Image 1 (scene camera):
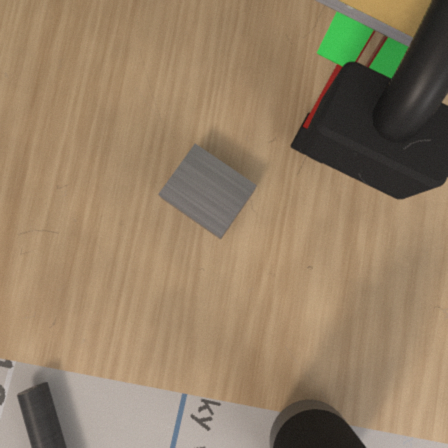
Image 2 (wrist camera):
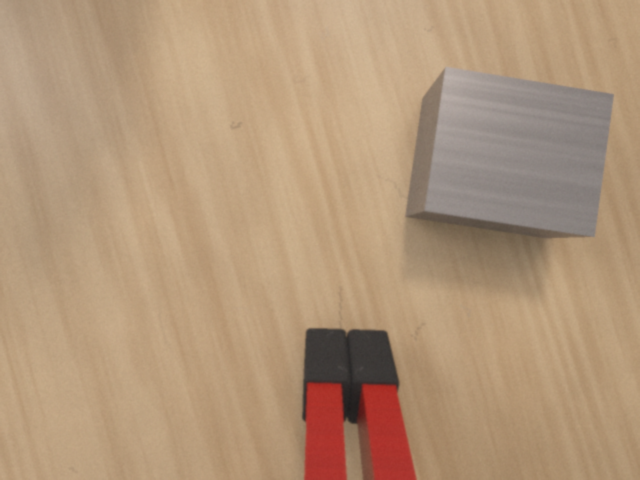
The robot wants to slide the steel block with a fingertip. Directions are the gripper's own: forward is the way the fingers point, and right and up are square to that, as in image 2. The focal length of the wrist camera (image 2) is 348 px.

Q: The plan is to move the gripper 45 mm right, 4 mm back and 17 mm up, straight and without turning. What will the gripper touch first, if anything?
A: Nothing

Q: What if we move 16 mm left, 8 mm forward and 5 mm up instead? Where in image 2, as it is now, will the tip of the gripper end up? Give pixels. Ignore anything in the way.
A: (290, 312)

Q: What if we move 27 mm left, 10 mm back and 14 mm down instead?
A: (243, 413)
